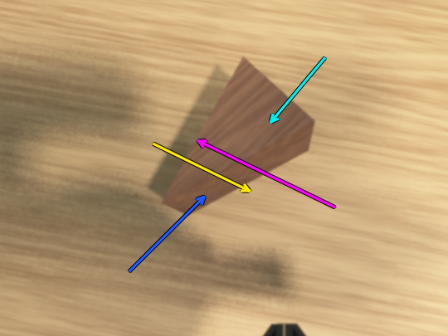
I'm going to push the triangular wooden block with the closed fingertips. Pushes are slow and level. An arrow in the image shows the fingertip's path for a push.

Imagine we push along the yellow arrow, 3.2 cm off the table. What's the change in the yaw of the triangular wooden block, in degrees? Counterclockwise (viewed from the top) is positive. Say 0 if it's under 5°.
55
